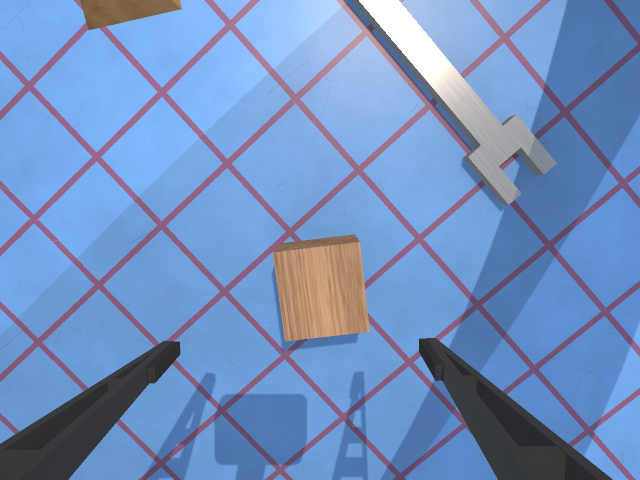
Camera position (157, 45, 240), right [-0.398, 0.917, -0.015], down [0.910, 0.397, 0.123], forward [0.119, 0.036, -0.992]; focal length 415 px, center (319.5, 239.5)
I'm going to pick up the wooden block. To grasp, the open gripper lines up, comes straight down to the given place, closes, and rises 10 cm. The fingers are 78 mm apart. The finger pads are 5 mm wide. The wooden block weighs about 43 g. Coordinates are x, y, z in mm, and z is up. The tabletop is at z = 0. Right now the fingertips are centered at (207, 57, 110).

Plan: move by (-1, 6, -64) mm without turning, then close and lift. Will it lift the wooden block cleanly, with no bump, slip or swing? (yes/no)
no

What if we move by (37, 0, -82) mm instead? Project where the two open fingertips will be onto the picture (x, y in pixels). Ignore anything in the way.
(209, 350) and (355, 348)

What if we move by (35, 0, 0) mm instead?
(143, 437) and (374, 436)

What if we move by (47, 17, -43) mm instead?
(211, 418) and (386, 416)

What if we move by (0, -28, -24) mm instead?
(135, 296) and (338, 293)
